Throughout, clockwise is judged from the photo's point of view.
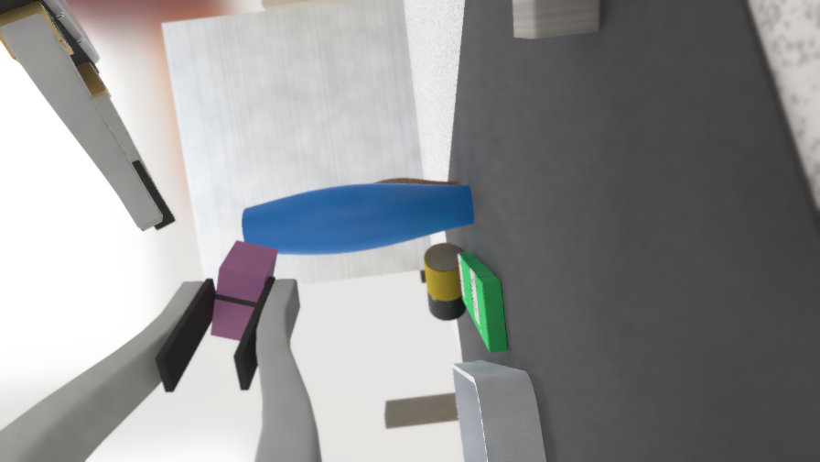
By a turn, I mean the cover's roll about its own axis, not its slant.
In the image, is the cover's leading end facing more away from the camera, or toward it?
away
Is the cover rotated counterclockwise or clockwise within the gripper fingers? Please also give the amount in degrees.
17 degrees clockwise
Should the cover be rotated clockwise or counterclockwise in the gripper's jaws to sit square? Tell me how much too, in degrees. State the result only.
17 degrees counterclockwise
